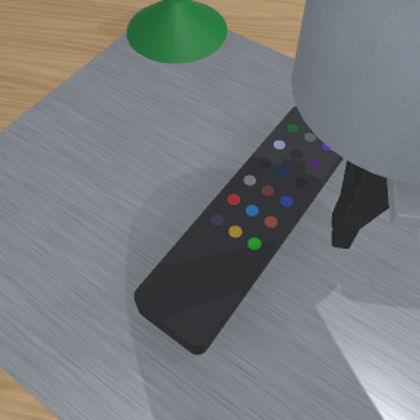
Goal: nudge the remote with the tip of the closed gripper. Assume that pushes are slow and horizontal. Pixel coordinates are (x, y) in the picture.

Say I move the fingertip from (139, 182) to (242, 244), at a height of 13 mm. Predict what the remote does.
It slides, and turns counterclockwise by about 20° (seen from above).
